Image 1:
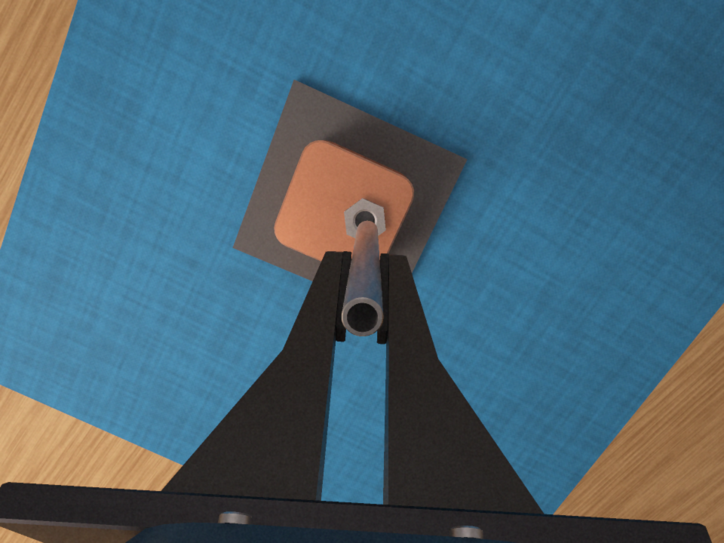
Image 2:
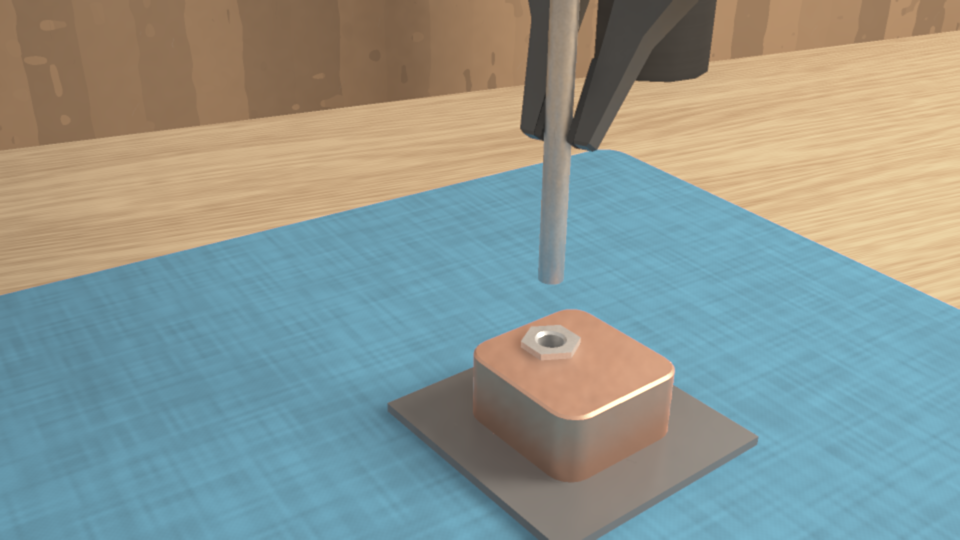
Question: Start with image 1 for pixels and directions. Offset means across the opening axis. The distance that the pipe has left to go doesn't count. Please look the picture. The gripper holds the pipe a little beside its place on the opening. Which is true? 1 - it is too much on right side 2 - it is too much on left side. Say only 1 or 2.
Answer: 1
